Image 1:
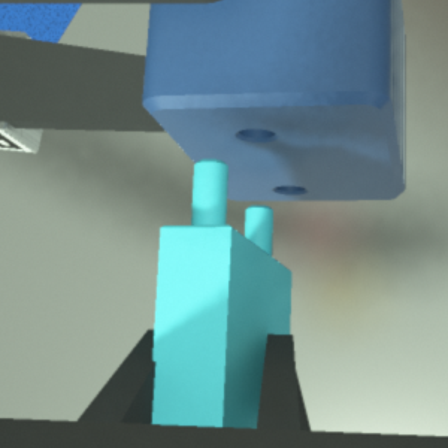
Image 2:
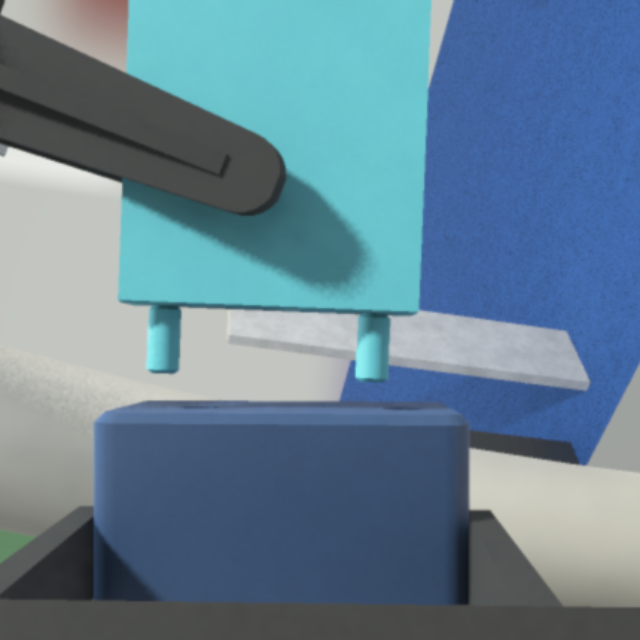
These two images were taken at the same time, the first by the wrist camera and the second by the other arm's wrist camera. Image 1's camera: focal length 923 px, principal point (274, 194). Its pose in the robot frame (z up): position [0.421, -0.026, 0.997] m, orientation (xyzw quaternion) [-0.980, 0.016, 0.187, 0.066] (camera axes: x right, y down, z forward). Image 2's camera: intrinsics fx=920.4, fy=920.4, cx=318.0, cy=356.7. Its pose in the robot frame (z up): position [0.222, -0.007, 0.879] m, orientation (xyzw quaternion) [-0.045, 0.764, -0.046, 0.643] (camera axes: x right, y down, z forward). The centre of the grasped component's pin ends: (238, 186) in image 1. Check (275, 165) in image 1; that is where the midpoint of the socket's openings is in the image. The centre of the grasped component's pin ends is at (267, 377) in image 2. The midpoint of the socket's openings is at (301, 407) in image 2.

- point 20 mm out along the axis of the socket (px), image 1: (270, 285)
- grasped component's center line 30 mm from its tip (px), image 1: (230, 376)
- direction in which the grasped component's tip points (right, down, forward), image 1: [0.03, -0.98, 0.21]
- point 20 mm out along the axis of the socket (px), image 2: (302, 281)
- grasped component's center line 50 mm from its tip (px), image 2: (280, 49)
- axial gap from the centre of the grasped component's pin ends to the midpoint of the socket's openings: 4.9 mm
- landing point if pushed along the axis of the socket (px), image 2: (267, 409)
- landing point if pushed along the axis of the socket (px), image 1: (239, 157)
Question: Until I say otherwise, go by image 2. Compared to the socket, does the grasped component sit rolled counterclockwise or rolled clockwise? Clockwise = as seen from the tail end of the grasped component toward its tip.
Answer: counterclockwise
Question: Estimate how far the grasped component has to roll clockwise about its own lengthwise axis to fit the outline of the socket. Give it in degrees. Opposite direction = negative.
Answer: 1.6
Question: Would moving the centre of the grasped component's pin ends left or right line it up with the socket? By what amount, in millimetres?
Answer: right, 5.4 mm
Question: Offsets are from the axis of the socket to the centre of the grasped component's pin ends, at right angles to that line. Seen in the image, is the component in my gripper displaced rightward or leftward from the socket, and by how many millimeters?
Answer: Leftward, 5.4 mm
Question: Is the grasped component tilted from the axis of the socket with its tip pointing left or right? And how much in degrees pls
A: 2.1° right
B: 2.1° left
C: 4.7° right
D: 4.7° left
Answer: B
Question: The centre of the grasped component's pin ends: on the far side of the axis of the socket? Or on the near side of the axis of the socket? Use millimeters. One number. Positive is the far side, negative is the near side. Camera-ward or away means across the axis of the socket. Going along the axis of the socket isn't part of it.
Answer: -4.6
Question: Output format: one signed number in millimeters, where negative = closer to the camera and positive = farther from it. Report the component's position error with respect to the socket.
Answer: -4.6
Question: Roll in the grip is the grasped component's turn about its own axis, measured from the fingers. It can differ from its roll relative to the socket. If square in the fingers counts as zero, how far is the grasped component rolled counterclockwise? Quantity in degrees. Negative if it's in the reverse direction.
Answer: 11.3
